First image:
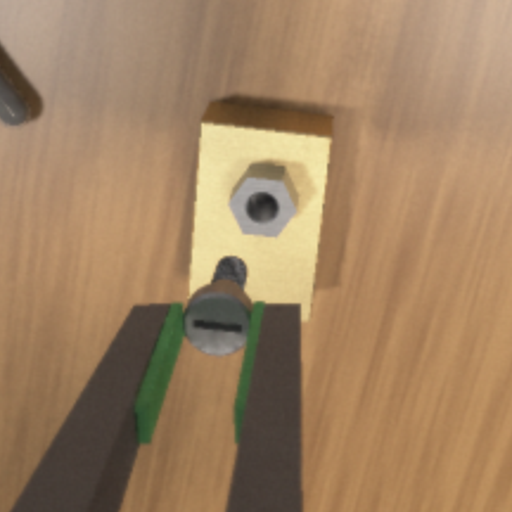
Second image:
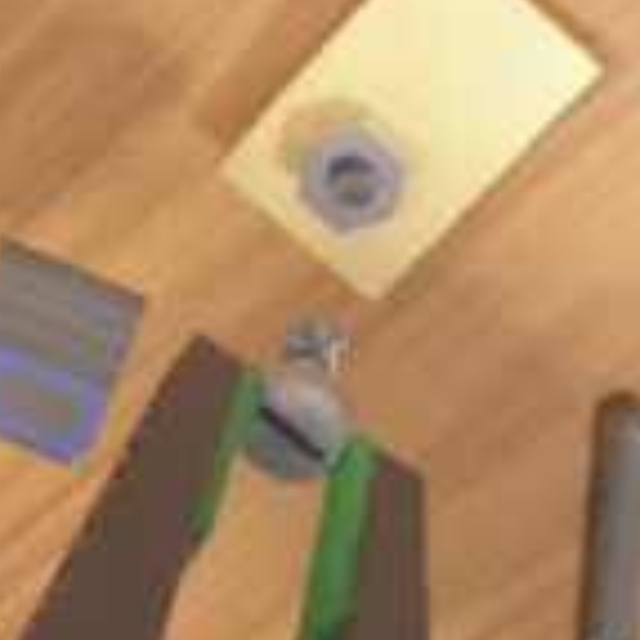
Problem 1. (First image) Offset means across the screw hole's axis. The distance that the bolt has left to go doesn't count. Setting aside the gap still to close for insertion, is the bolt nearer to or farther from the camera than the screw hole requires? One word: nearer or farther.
nearer
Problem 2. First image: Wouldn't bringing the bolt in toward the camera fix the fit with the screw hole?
No
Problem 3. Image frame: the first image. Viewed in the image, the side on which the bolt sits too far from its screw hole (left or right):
Left
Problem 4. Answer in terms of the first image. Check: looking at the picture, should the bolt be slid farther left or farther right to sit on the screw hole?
Farther right
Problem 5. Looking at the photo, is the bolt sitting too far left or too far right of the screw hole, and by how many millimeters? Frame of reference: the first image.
Too far left, 3.0 mm
